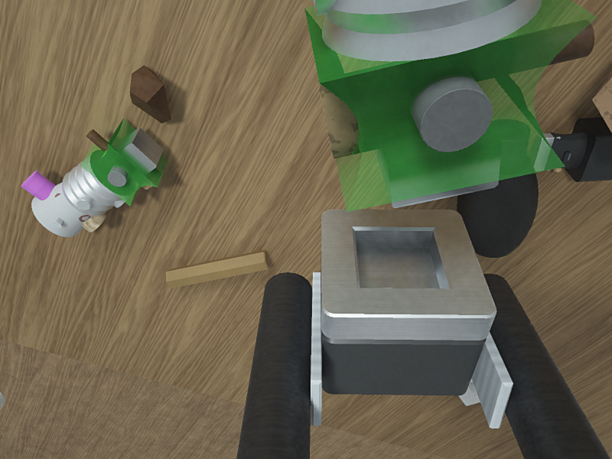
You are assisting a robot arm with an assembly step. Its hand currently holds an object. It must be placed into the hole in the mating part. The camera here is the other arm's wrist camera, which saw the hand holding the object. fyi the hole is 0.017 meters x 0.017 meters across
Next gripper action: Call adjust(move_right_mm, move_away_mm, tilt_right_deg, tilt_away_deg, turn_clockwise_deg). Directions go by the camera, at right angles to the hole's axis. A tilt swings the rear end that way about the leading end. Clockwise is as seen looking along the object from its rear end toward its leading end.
adjust(-3.0, 1.5, 10, 7, 5)

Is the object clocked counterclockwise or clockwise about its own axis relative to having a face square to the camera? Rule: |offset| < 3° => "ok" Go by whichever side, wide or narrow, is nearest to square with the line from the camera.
Counterclockwise
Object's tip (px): (430, 168)
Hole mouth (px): (399, 255)
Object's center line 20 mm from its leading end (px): (426, 56)
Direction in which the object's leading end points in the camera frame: [0.21, 0.70, 0.68]
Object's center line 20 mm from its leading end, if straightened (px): (453, 49)
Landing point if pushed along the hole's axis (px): (413, 263)
